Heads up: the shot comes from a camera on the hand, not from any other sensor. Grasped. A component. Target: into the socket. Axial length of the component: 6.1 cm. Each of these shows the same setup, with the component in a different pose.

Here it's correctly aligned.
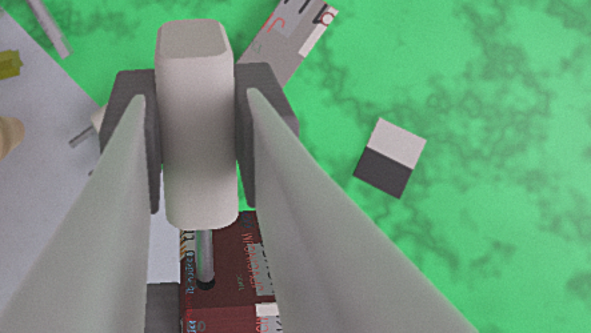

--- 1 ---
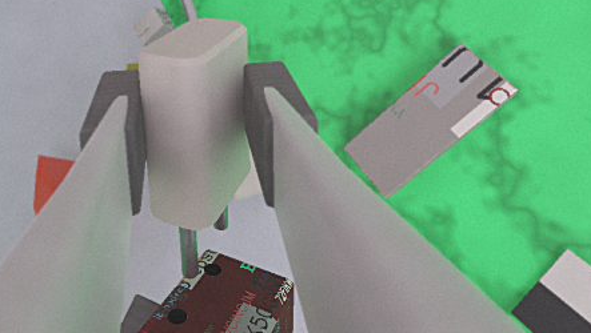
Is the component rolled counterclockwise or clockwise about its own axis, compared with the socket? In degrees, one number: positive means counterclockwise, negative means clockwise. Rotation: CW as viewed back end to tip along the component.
2
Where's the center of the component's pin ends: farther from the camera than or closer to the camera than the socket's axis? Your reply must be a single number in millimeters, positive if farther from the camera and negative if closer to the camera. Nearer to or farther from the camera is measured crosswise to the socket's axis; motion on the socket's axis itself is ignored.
5.5
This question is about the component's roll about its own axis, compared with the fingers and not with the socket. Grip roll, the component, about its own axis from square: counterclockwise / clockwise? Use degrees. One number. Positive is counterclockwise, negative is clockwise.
-30

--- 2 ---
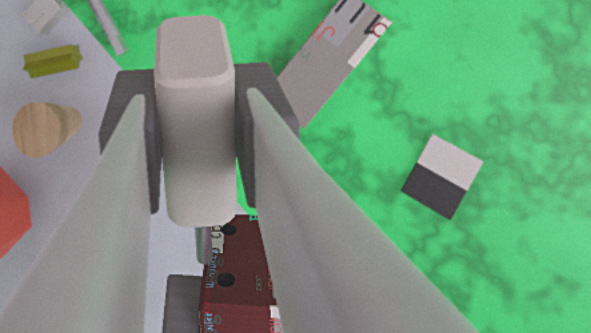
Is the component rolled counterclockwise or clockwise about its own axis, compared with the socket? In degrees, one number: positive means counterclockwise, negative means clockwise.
9
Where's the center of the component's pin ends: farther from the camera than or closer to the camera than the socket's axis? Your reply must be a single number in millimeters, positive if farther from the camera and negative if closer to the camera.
1.5
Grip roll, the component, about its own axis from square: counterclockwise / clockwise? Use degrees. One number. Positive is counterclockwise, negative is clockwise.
0

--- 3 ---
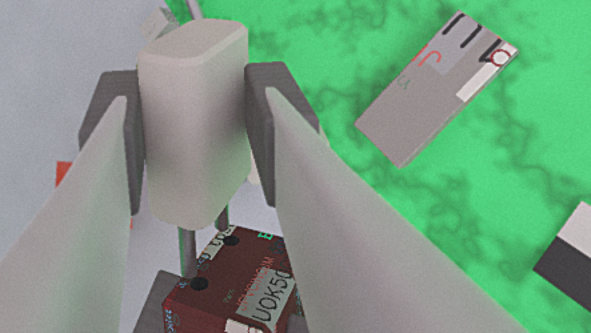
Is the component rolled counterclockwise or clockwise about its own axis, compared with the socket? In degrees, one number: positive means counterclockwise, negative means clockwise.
0
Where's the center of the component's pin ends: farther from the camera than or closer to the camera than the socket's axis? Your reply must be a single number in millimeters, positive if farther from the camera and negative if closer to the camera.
0.4
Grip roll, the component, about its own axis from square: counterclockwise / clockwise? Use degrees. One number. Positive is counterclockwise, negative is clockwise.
-31

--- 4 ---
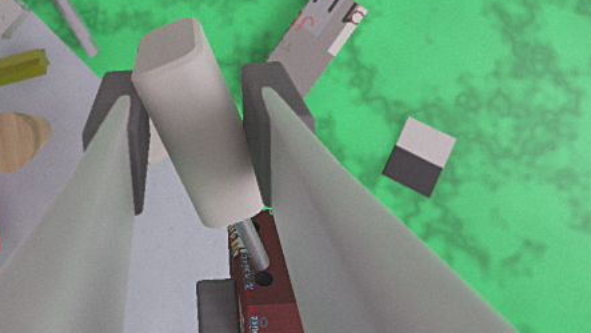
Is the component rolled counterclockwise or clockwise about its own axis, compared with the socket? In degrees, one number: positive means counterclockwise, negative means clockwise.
0
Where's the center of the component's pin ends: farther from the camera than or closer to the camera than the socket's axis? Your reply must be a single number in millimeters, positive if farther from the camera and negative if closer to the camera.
0.0
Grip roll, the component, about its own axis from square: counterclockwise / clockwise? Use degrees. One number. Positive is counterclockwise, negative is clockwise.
0

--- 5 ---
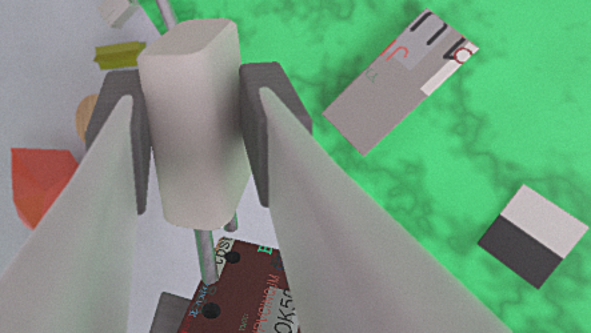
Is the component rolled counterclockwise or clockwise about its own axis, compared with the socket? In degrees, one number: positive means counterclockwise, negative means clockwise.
1
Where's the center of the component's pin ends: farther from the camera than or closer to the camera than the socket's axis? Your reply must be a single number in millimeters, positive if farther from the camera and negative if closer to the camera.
0.0
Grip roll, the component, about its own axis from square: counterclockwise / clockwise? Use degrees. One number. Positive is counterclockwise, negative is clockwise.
-22

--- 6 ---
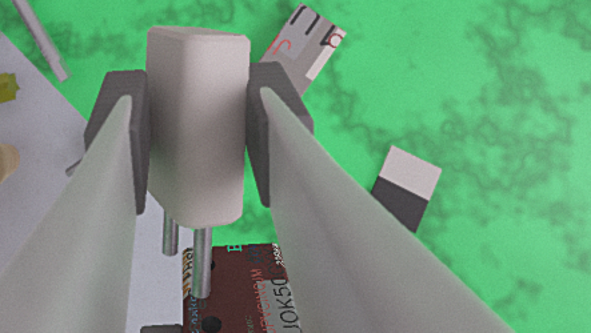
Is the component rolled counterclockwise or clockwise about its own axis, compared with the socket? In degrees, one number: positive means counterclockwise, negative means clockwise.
23
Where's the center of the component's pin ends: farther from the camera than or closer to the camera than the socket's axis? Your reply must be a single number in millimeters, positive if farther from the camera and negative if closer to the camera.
2.0
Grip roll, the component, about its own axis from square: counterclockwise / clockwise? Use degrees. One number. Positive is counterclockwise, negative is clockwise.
23

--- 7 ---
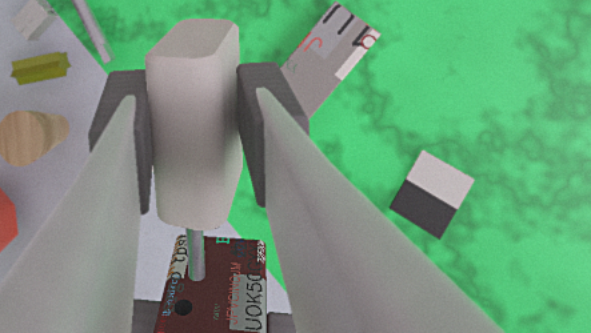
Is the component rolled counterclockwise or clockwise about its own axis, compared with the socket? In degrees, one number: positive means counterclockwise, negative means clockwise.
-7
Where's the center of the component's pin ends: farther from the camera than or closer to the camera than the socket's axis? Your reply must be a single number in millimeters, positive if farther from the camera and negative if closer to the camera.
-0.8
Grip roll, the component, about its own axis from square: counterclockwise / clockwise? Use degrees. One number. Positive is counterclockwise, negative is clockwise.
-17
